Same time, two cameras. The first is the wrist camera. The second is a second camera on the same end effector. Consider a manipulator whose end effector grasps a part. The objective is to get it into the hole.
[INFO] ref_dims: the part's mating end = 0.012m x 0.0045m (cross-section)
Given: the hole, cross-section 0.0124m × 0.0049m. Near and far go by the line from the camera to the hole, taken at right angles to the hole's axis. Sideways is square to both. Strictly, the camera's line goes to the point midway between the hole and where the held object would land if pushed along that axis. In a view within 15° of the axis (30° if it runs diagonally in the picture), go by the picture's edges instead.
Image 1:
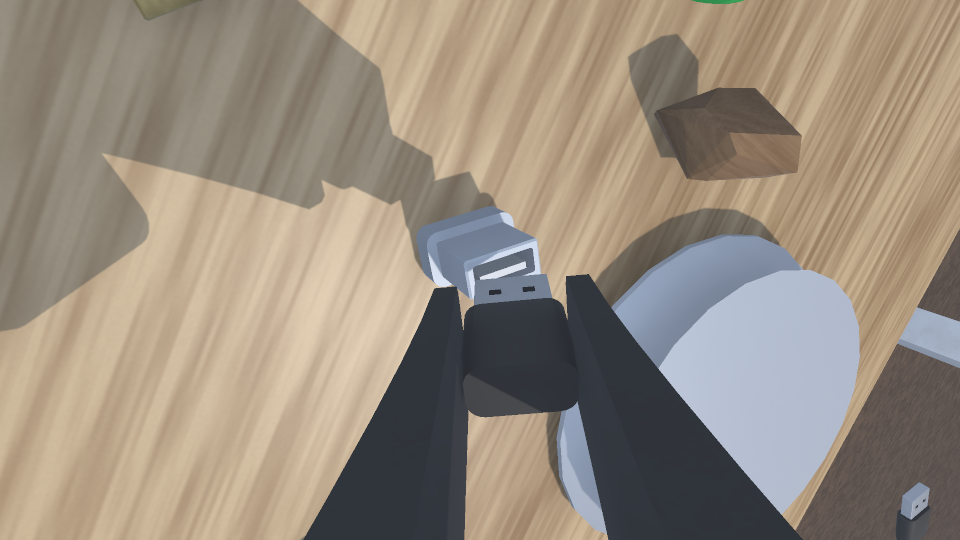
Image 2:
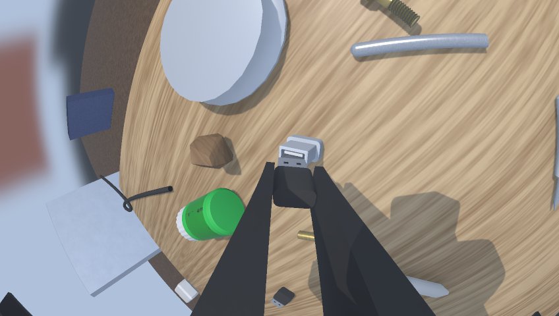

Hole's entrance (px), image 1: (504, 269)
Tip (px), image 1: (511, 288)
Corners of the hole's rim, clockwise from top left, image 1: (472, 267), (532, 247), (535, 271), (476, 292)
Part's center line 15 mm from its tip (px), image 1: (515, 332)
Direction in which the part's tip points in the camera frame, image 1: [0.01, -0.39, 0.92]
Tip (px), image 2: (291, 162)
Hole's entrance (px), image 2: (292, 156)
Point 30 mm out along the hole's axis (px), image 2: (258, 179)
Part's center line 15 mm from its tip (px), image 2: (292, 178)
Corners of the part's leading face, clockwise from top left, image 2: (278, 156), (305, 159), (303, 168), (277, 166)
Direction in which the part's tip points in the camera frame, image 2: [0.01, -0.39, 0.92]
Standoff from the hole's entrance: 0.0080 m
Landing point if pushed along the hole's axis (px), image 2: (298, 157)
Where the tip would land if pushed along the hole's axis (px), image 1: (490, 273)

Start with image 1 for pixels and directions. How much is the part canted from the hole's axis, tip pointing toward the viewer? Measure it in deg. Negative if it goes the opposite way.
-20

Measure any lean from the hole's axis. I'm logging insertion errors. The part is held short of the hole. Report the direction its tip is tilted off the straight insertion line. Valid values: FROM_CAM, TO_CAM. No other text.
FROM_CAM

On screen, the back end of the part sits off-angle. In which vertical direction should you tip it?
Up

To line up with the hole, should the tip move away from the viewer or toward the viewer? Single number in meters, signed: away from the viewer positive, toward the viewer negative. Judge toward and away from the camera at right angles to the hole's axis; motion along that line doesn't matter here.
0.0022

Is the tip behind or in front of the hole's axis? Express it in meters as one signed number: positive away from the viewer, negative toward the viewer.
-0.0022

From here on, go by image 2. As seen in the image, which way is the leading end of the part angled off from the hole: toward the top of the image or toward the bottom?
top

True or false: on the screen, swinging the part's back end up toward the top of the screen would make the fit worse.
False

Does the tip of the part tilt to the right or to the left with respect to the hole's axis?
Left

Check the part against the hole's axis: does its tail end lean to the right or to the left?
Right
